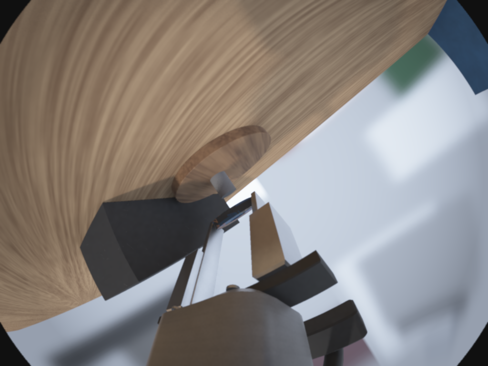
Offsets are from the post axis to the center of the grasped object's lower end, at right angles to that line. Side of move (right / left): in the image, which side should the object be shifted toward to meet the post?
Right
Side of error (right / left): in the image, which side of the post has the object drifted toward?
Left
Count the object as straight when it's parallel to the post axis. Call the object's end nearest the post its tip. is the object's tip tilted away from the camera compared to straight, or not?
yes
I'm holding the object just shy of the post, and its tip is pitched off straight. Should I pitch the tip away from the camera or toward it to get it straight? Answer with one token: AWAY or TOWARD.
TOWARD
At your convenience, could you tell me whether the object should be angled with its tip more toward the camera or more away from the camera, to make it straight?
Toward
